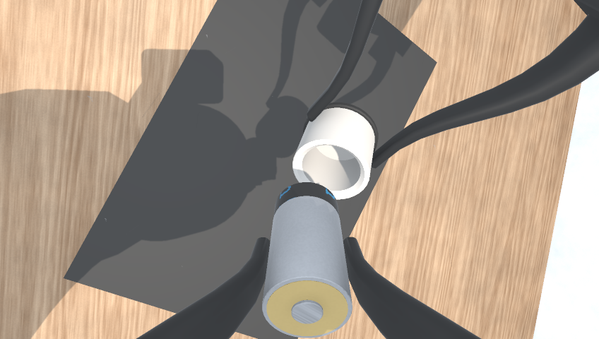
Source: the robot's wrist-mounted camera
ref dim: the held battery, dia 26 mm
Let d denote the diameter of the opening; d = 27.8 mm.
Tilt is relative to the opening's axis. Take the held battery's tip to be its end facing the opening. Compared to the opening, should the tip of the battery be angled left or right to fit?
Right.
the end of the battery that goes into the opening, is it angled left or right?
left
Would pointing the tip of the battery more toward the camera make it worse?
No
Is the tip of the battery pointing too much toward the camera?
No
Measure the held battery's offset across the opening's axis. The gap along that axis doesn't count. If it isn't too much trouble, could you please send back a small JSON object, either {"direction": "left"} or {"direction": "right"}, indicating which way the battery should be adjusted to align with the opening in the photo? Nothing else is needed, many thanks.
{"direction": "right"}
